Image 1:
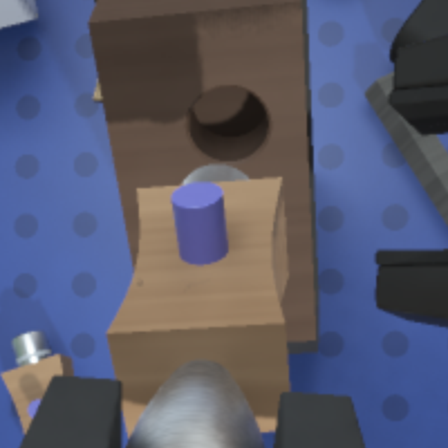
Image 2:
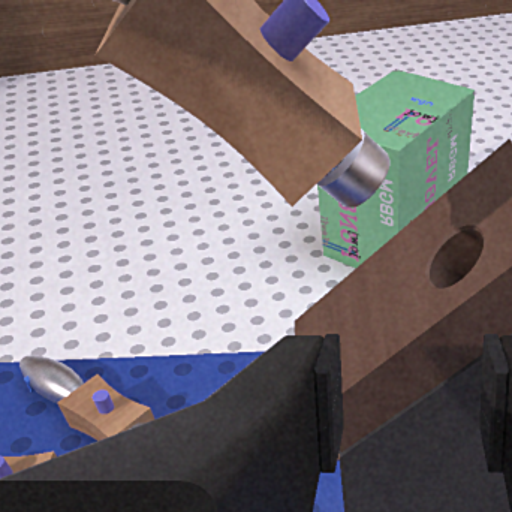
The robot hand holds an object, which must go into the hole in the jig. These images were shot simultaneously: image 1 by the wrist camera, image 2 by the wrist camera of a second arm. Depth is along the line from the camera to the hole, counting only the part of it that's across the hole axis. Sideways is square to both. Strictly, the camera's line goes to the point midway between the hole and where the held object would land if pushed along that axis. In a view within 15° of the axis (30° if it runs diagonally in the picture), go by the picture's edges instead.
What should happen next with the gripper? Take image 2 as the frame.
Move the object 1 mm towards the camera. Then push it straight in.
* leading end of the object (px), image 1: (217, 198)
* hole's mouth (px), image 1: (228, 126)
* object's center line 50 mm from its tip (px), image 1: (199, 424)
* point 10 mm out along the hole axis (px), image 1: (226, 154)
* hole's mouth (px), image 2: (453, 256)
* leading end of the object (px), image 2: (366, 180)
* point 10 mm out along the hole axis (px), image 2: (419, 226)
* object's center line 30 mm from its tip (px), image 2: (221, 54)
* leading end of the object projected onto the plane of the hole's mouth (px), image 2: (451, 255)
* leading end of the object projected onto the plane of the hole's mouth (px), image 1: (223, 129)
